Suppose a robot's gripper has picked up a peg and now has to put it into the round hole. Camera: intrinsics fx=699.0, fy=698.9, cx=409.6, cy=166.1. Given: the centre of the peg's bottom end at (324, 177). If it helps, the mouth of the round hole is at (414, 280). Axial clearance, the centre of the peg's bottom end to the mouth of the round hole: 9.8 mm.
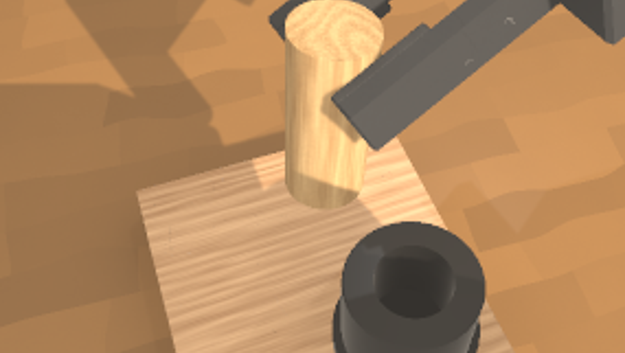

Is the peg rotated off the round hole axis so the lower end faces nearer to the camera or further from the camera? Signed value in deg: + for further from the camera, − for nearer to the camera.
-2
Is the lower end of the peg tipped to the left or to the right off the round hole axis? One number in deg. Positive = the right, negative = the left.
-3
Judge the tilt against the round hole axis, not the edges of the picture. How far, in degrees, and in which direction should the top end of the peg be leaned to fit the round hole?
3° to the left
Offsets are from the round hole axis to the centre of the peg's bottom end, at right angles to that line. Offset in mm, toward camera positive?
-17.5 mm
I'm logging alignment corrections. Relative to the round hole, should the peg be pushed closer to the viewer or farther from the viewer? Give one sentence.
It should be pushed closer to the viewer.
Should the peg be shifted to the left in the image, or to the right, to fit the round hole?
It should be shifted to the right.
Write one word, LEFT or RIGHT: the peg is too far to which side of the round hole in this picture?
LEFT
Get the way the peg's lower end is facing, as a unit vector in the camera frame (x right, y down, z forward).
[-0.14, 0.64, 0.75]
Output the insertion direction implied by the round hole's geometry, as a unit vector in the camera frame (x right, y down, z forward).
[-0.08, 0.62, 0.78]
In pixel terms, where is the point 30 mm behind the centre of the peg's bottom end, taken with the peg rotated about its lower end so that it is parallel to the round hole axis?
(321, 73)
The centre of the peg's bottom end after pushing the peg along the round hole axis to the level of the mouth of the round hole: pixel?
(325, 205)
